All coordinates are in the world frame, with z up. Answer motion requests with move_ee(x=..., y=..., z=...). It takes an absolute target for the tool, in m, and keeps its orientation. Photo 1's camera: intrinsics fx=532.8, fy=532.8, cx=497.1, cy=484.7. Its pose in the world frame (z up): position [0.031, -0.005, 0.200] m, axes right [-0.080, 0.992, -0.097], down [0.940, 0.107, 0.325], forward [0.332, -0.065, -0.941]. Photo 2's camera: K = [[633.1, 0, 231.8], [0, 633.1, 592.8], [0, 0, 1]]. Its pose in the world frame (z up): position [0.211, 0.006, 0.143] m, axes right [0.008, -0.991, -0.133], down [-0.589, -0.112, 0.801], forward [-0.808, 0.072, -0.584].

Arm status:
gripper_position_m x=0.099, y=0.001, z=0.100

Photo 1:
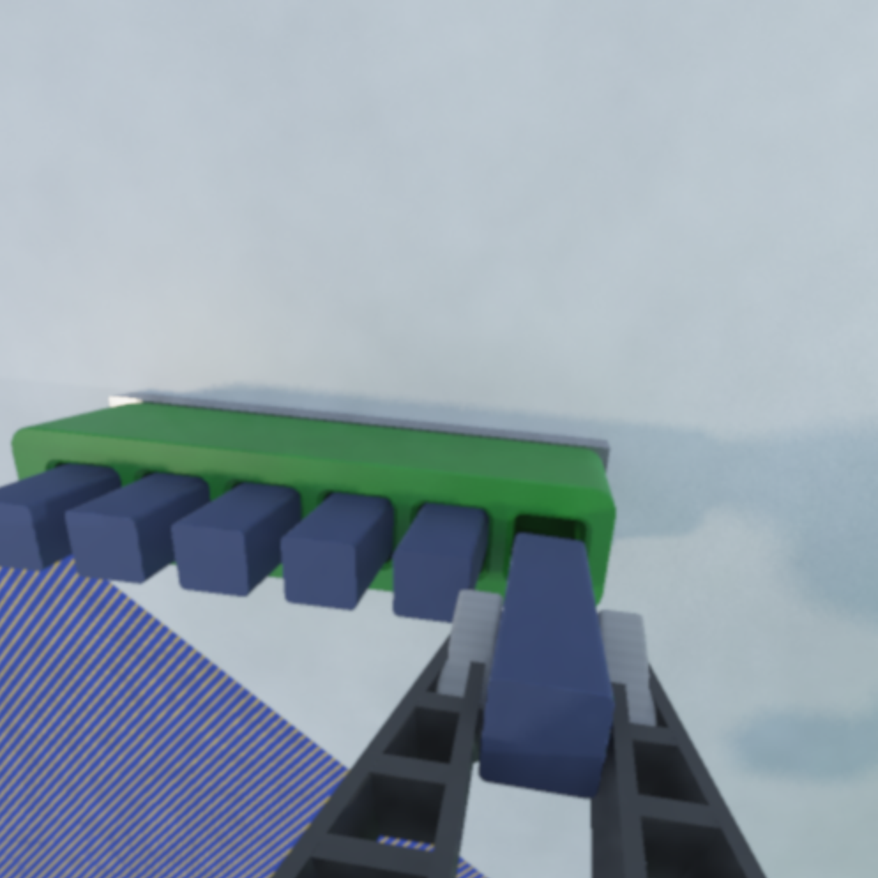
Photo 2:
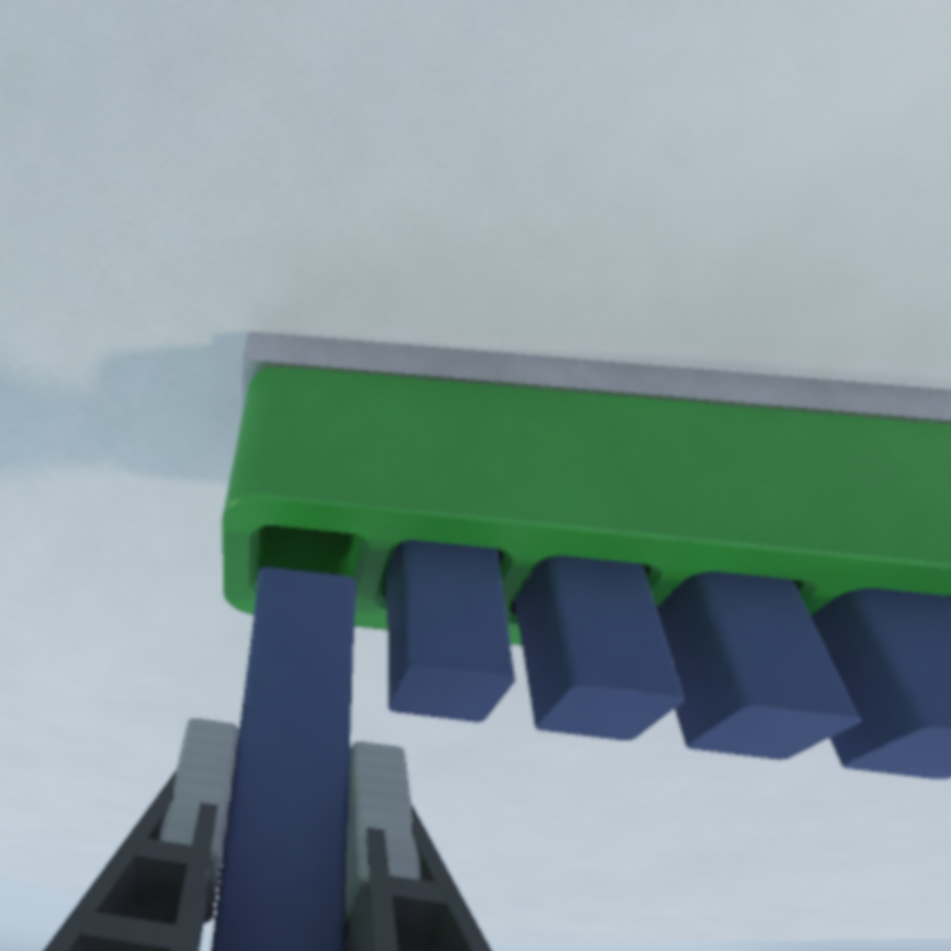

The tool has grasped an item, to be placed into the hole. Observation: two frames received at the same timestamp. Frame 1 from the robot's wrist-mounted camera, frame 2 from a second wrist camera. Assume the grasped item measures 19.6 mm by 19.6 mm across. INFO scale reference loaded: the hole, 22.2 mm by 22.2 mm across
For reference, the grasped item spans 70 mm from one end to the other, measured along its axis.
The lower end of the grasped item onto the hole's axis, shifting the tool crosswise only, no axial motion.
move_ee(x=0.098, y=0.001, z=0.100)
